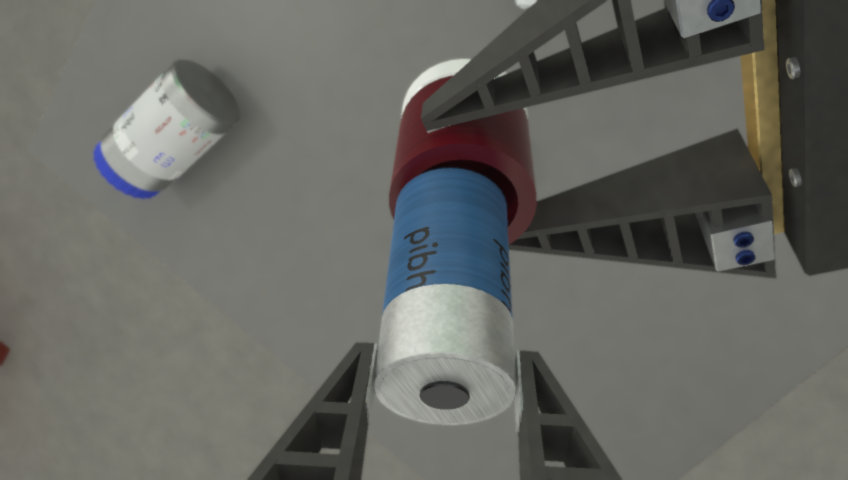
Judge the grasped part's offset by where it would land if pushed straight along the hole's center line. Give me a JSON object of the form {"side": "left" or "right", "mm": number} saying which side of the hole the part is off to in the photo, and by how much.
{"side": "left", "mm": 3.3}

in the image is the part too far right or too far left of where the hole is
too far left

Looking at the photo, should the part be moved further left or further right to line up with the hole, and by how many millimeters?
Further right, 3.3 mm

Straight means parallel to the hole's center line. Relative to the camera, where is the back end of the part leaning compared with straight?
Away from the camera
